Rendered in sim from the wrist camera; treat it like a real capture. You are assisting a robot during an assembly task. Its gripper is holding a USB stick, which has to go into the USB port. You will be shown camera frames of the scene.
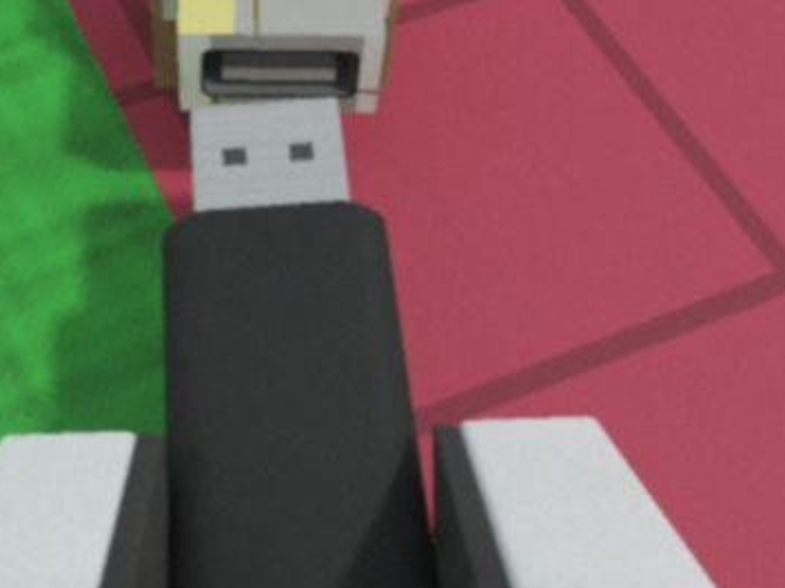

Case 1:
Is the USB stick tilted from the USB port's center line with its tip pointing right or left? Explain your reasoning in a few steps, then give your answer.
Tip at (264, 118)
30 mm back along its center line: (291, 445)
If it were straight, that would be at (268, 446)
The difference has a component of 22.9 px right
At about 14.46 px/mm, that's 22.9 / 14.46 = 1.6 mm
Its back end leans asin(1.6 / 30) = 3° that way, so its tip points left
So: left
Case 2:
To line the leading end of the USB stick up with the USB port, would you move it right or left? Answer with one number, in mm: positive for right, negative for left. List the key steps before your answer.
Tip at (264, 118), USB port at (279, 73)
Gap along the axis ≈ 5.0 mm
Pushed straight in, it lands at (264, 73)
Its miss has a component of 15.8 px left
Scale that way ≈ 11.8 px/mm
Offset = 15.8 / 11.8 = 1.3 mm
So: 1.3
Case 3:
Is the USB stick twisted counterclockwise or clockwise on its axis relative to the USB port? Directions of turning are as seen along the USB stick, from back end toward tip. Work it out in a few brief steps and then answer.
Across its tip, its midline runs from (191, 123) to (337, 113)
Matched to the USB port, that would run from (191, 120) to (336, 116)
So it's rolled about 4° counterclockwise
So: counterclockwise
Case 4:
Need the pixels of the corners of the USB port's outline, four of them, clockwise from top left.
(204, 51), (357, 53), (352, 95), (204, 93)
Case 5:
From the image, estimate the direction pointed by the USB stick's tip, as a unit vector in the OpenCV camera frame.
[-0.06, -0.79, 0.61]
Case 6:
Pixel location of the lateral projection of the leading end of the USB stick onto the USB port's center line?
(280, 118)
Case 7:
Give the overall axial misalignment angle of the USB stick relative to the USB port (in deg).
3
